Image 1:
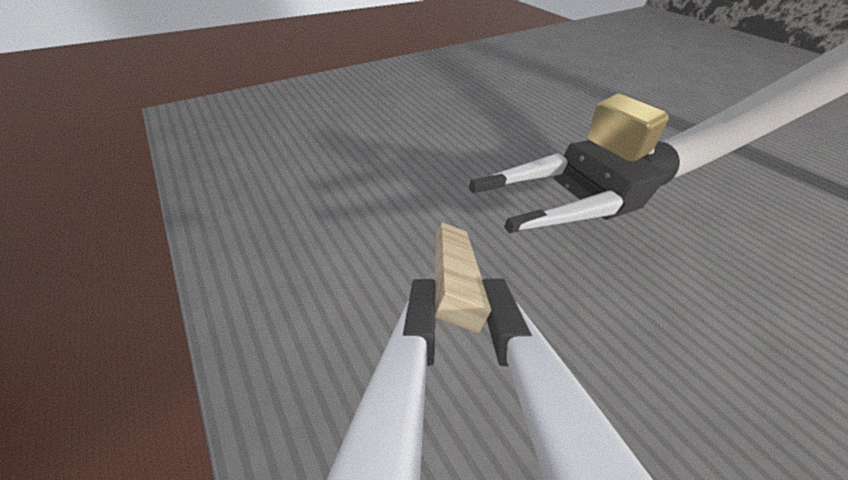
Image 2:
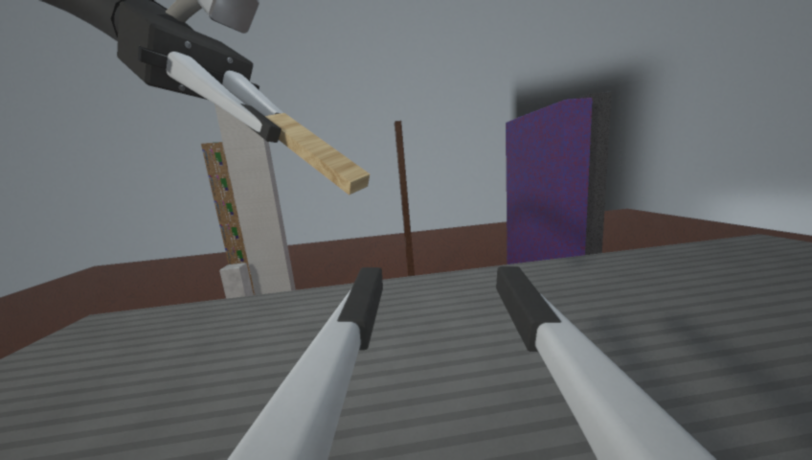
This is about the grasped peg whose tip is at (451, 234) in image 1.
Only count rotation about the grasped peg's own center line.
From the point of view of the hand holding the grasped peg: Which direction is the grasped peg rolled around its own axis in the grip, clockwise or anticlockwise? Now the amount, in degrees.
clockwise, 22°
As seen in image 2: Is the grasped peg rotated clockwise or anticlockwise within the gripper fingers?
anticlockwise
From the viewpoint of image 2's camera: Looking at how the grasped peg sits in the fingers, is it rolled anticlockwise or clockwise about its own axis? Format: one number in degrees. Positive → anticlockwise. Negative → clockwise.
22
